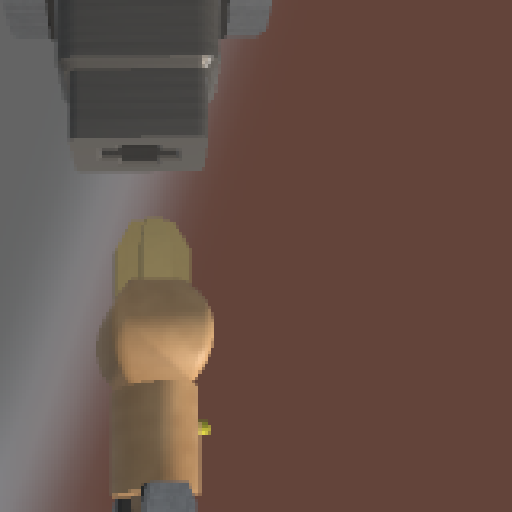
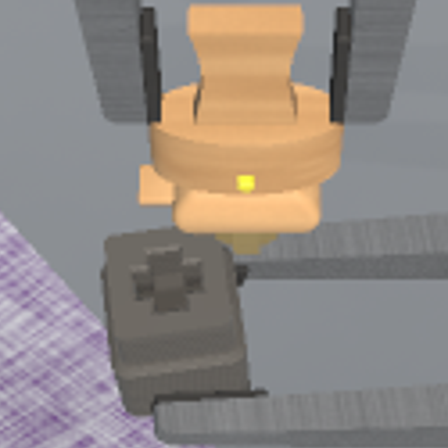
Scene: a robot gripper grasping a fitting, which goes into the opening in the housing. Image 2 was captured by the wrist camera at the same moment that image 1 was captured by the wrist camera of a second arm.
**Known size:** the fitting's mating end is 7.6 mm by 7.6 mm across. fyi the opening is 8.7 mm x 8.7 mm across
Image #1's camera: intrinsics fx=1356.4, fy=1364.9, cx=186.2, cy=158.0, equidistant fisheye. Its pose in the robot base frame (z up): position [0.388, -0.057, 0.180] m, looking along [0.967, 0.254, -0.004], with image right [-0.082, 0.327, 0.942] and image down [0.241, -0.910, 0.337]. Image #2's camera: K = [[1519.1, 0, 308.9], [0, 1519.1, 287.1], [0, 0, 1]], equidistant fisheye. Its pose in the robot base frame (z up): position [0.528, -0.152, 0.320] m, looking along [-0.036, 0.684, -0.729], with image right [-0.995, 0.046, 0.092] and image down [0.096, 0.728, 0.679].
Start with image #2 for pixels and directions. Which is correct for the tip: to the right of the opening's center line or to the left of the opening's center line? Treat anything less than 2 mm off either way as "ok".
right
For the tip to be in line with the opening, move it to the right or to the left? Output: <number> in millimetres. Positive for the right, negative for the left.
-10.7
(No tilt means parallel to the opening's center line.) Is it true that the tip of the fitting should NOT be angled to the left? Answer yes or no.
yes
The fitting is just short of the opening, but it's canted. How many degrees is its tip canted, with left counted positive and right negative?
+2.1°
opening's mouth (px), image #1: [139, 155]
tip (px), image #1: [151, 223]
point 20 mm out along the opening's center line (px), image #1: [141, 329]
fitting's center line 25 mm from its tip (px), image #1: [154, 462]
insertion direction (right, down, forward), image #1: [-0.02, -0.97, 0.25]
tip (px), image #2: [246, 238]
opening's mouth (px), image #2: [166, 279]
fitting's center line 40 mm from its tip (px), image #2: [245, 48]
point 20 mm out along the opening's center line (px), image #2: [152, 202]
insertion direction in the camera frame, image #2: [0.00, 0.45, 0.89]
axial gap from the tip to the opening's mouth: 10.1 mm
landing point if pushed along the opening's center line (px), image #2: [249, 276]
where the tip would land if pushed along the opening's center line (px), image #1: [150, 130]
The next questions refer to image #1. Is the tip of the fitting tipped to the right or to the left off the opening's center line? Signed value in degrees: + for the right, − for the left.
0.1
